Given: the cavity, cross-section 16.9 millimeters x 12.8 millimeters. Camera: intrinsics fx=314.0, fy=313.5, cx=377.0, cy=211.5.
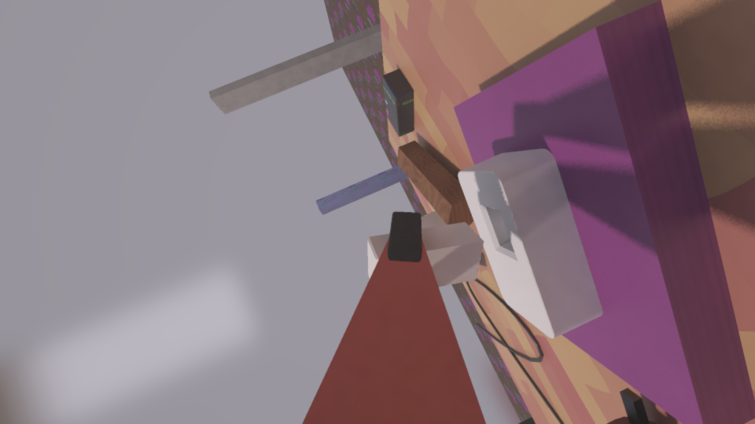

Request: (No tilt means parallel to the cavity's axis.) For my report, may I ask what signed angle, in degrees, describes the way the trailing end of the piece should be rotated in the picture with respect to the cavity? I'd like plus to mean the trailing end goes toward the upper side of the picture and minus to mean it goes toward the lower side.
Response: -13°
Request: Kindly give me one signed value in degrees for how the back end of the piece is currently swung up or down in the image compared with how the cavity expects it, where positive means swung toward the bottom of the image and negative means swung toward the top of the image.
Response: -13°
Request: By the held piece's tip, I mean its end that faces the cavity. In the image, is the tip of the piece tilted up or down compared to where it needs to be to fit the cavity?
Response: down
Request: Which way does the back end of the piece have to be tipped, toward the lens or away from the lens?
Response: Away from the lens
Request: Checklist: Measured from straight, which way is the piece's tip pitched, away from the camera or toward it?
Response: The tip is pitched 13° away from the camera.
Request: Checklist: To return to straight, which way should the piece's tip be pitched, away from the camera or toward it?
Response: The tip should be pitched 13° toward the camera.
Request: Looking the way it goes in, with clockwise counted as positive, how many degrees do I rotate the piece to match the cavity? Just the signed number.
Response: -24
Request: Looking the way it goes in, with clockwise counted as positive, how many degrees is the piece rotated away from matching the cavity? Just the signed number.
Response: +24
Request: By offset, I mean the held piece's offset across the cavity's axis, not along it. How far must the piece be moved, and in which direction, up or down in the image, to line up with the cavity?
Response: 2.4 mm up
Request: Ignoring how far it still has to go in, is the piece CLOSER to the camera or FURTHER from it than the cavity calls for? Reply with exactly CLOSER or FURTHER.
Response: CLOSER
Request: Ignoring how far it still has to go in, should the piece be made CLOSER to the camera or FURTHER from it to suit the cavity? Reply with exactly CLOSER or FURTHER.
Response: FURTHER
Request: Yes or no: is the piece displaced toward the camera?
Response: Yes
